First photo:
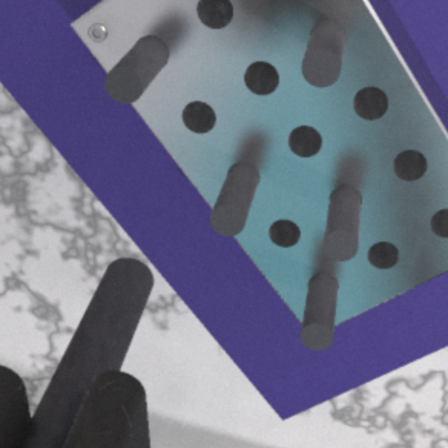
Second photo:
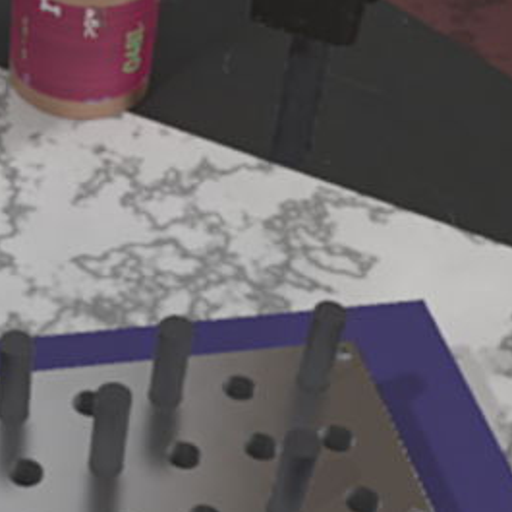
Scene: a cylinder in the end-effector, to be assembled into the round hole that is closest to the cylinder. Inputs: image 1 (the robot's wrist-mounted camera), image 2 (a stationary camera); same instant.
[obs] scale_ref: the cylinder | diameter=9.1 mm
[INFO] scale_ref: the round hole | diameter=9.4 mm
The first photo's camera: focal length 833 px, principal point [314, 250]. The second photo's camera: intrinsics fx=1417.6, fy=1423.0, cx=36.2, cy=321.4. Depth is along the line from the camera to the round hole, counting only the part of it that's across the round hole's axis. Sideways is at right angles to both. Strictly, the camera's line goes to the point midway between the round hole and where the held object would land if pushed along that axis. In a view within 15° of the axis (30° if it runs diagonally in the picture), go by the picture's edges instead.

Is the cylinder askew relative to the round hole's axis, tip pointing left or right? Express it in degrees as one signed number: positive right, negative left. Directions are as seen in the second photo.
0
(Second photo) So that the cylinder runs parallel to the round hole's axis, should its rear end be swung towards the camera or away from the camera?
away
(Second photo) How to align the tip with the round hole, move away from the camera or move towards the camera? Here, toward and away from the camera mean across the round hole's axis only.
away
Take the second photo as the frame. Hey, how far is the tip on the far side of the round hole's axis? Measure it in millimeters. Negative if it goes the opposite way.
-3.8
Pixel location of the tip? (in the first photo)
[129, 278]
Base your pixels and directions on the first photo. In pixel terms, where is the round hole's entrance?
[199, 117]
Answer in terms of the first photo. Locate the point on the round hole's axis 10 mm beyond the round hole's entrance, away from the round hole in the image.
[191, 131]
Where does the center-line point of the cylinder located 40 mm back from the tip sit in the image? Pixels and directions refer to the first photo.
[63, 426]
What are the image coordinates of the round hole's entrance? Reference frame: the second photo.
[239, 387]
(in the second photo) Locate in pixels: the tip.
[288, 153]
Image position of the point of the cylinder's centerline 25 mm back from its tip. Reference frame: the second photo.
[307, 64]
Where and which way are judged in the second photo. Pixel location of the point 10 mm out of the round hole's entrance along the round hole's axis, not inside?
[244, 362]
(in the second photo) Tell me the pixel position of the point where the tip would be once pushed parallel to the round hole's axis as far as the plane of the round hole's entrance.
[235, 397]
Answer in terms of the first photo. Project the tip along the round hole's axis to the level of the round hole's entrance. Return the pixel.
[213, 117]
